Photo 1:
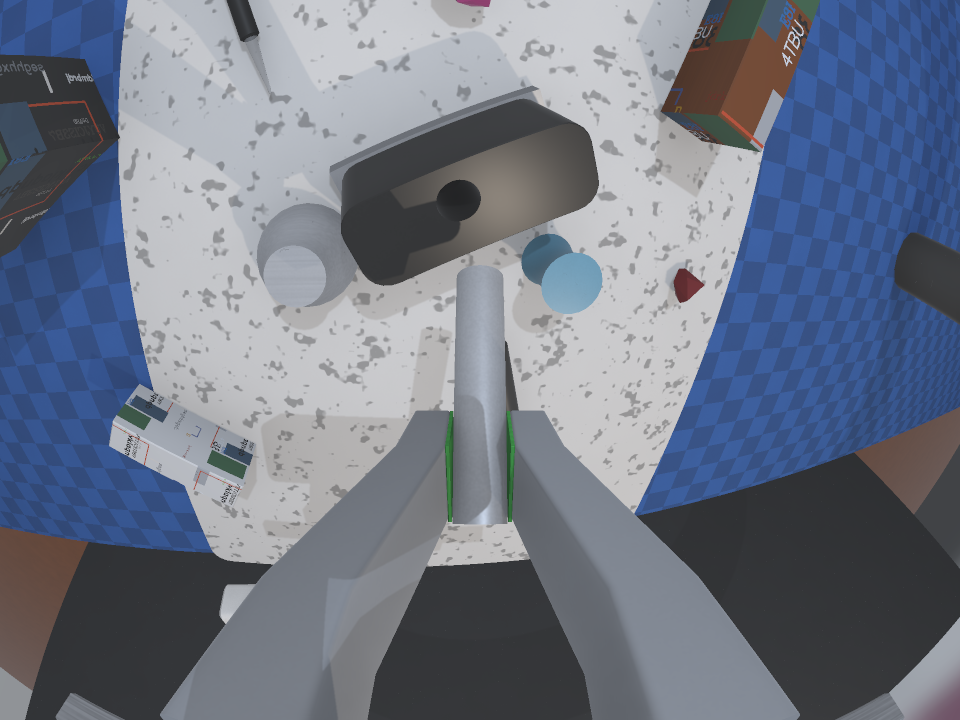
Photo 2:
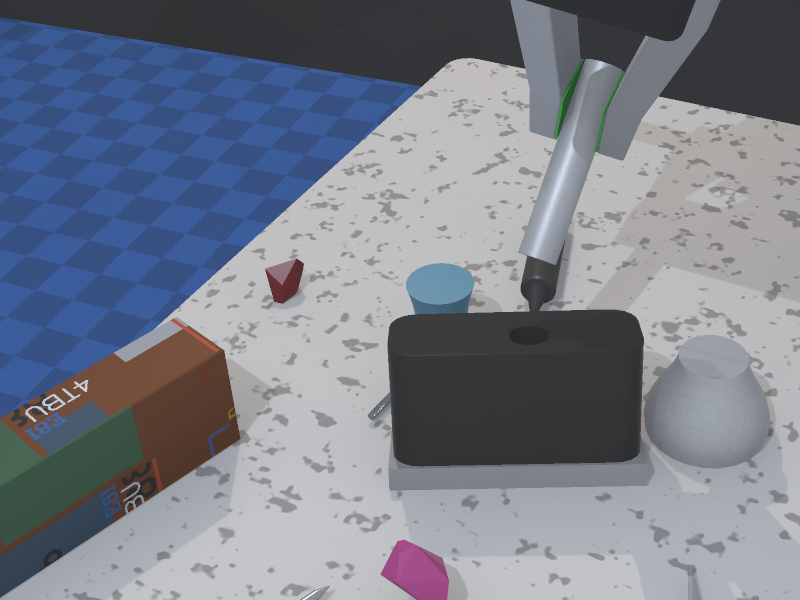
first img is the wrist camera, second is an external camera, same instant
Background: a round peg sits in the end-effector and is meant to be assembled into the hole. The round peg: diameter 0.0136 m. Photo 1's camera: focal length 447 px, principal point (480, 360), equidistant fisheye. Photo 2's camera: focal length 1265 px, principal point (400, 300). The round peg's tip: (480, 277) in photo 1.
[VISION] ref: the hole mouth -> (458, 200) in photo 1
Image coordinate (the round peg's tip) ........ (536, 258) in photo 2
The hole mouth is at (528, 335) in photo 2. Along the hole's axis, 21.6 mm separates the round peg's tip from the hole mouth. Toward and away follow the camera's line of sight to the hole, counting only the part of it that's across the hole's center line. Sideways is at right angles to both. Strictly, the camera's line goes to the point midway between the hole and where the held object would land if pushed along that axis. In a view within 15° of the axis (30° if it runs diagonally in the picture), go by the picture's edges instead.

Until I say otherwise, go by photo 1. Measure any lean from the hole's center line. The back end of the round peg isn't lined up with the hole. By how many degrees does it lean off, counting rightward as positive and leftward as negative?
-22.8°

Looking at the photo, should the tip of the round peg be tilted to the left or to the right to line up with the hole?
To the left.

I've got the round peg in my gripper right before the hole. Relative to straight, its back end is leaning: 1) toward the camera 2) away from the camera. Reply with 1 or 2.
2

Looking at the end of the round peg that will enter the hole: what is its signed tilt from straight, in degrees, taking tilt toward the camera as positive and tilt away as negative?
20.4°

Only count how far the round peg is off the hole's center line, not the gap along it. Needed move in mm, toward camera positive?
14.9 mm

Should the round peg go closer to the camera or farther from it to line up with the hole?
Closer

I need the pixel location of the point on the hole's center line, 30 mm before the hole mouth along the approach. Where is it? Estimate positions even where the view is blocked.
(483, 244)

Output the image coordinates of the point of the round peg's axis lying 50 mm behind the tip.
(480, 449)

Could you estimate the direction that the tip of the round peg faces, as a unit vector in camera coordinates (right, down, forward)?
[0.00, -0.94, 0.34]

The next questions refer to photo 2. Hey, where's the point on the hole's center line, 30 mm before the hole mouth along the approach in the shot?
(528, 252)

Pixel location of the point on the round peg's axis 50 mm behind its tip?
(585, 119)

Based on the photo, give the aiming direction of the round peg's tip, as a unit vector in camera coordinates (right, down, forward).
[-0.33, 0.94, 0.05]

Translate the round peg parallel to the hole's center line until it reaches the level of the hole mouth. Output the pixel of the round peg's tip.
(537, 316)

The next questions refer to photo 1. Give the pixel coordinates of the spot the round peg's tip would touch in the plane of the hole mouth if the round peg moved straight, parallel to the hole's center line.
(463, 243)

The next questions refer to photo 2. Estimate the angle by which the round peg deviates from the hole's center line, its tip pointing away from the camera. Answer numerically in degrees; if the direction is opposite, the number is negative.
-23.5
